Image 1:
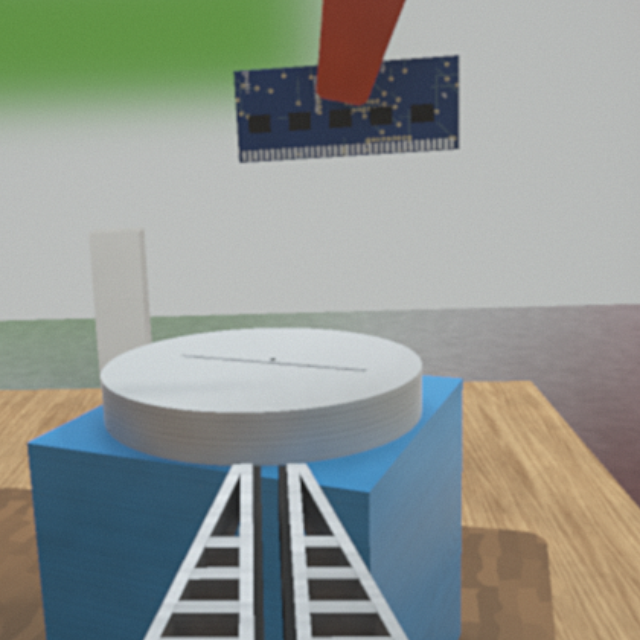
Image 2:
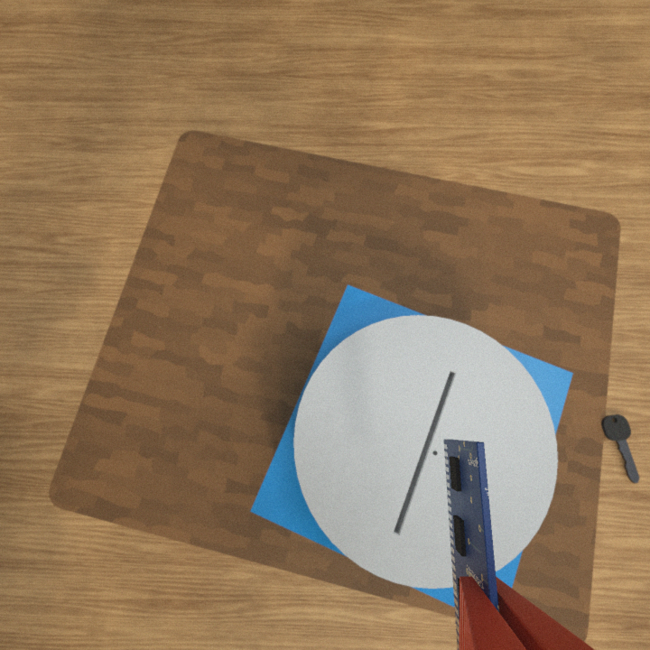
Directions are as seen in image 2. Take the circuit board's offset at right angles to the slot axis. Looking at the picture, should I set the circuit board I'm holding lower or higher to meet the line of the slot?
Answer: higher

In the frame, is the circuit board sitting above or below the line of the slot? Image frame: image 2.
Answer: Below

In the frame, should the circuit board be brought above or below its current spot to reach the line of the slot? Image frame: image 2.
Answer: Above

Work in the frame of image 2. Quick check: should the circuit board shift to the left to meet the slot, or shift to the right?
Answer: It should shift to the right.

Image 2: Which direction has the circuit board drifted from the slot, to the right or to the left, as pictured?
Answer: It has drifted to the left.

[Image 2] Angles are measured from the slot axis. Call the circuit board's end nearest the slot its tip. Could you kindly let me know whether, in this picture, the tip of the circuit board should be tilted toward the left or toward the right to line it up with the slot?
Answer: The tip should be tilted toward the left.

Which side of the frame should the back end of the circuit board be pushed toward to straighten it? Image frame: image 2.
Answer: Right

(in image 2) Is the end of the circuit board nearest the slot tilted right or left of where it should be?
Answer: right

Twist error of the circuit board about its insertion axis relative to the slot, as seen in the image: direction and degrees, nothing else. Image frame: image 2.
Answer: counterclockwise 23°
